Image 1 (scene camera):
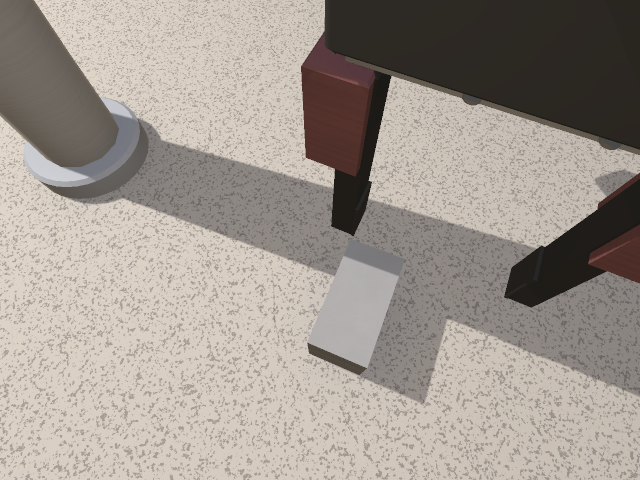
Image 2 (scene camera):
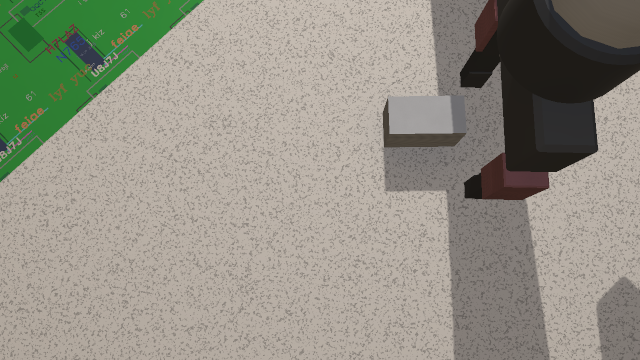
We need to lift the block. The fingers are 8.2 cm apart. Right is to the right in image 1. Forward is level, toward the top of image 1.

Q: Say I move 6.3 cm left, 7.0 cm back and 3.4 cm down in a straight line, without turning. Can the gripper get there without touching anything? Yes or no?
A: Yes
